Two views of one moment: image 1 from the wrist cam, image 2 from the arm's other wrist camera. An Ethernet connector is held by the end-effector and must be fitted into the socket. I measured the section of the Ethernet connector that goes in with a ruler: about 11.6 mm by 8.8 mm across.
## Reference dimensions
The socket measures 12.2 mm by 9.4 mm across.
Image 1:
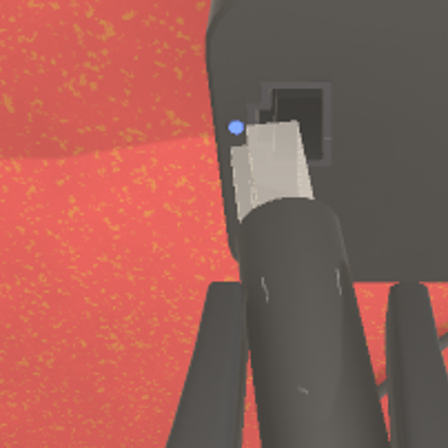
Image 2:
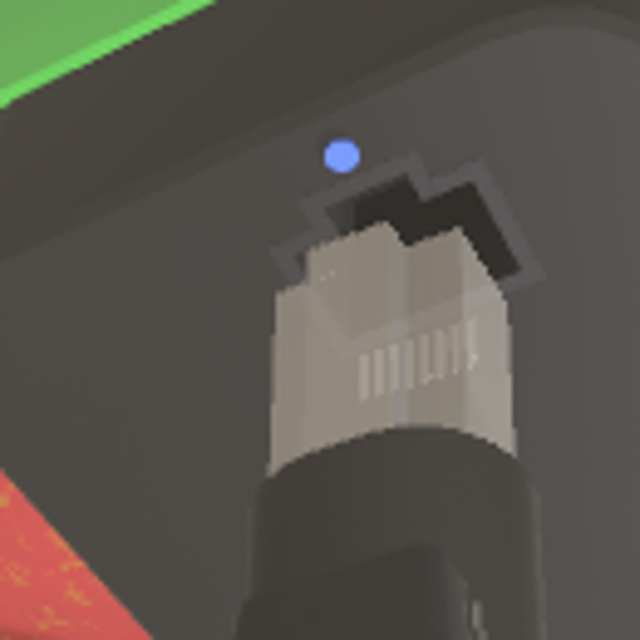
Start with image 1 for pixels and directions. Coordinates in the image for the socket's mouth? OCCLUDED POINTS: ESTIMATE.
[297, 125]
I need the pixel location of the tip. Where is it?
[272, 156]
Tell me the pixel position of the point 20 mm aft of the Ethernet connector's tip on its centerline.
[293, 270]
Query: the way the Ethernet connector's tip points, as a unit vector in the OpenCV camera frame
[-0.14, -0.79, 0.59]
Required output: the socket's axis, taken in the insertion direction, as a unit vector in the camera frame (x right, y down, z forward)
[0.02, -0.77, 0.64]
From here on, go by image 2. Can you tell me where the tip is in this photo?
[392, 295]
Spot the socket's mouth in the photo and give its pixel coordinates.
[407, 263]
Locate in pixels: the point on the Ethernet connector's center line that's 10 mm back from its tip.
[392, 431]
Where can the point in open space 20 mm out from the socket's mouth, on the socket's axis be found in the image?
[402, 485]
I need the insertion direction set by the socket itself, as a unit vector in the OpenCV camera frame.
[0.02, -0.77, 0.64]
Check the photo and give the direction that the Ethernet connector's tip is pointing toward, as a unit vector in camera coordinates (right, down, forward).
[-0.01, -0.86, 0.51]
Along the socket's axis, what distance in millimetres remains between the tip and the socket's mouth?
7.4 mm
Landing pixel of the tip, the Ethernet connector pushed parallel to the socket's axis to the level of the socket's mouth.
[394, 219]
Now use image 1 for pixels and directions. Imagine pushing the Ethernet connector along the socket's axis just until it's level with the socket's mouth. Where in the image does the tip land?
[274, 121]
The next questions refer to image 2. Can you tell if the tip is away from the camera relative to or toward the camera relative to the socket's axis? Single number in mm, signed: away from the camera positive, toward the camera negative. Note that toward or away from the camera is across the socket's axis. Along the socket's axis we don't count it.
-3.1
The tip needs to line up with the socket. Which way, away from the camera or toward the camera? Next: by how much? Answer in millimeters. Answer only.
3.1 mm away
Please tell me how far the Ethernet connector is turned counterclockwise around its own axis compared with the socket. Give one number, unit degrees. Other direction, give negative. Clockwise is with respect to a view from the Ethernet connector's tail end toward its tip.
-1
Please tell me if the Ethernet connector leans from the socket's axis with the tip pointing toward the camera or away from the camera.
toward
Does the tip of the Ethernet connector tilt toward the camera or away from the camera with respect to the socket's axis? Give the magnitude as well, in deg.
9° toward
